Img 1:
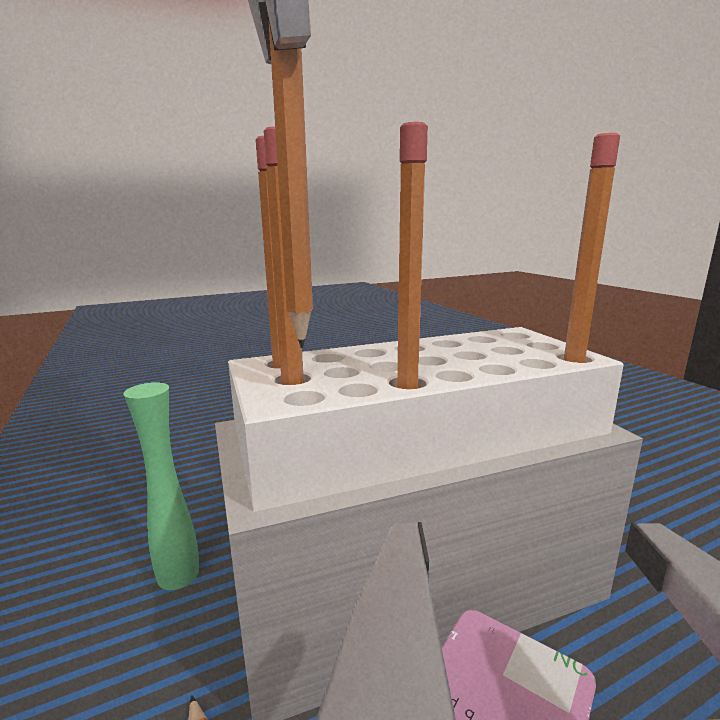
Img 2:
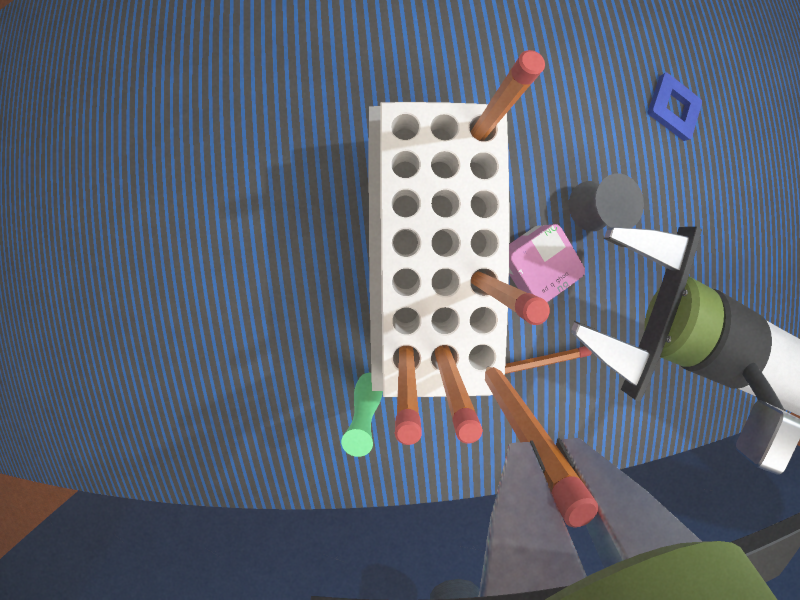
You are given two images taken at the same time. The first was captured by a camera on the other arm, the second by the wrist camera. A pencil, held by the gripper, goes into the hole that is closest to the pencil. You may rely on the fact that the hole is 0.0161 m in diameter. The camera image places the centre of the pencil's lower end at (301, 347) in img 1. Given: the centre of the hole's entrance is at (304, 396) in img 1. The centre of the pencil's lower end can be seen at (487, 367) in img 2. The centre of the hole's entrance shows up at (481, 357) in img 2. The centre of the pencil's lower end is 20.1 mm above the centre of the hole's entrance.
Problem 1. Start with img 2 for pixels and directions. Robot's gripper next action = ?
It's lined up and straight, so guide it straight in.
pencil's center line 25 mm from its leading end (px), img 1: (298, 282)
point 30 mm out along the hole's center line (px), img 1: (300, 322)
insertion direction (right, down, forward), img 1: [0.01, 0.95, 0.32]
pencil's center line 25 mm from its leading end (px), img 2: (497, 382)
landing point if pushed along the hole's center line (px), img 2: (480, 357)
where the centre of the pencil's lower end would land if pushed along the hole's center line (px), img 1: (304, 395)
